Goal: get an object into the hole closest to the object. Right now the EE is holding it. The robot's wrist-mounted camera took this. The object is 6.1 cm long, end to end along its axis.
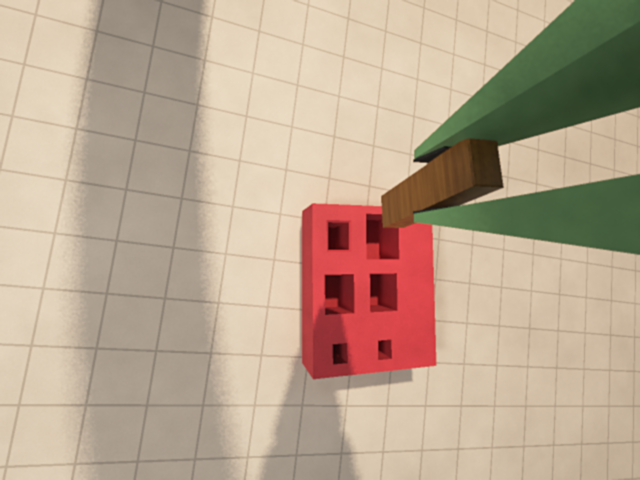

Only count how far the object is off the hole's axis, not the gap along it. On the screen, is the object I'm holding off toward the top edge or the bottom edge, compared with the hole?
top

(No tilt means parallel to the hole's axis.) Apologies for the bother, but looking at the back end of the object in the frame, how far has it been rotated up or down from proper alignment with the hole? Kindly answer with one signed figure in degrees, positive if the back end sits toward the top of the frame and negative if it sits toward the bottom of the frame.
+6°

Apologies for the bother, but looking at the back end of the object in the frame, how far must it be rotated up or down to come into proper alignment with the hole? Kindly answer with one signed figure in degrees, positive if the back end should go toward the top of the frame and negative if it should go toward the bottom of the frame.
-6°
